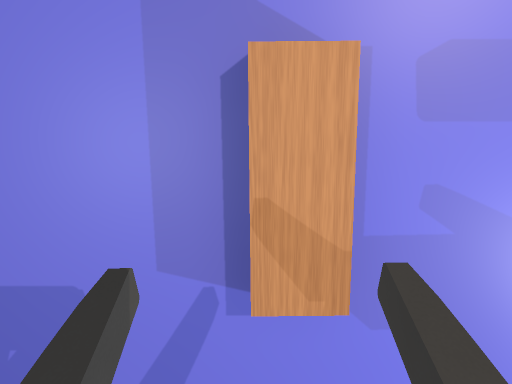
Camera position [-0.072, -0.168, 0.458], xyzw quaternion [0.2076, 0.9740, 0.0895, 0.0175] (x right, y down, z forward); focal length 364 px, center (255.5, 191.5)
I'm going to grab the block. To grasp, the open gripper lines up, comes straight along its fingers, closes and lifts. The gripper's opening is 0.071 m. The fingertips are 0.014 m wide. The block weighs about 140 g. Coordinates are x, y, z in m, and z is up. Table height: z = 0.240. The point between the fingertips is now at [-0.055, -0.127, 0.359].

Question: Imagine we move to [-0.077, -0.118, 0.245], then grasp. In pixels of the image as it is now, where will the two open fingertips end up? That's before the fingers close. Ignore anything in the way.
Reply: [237, 200] and [356, 198]

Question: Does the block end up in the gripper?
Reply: Yes

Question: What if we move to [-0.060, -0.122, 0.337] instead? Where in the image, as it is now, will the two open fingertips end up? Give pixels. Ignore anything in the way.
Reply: [176, 264] and [379, 260]

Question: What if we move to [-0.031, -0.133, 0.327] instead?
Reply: [101, 257] and [288, 253]

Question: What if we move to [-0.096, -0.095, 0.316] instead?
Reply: [294, 267] and [465, 264]

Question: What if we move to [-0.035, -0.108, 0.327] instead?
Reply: [140, 308] and [322, 304]
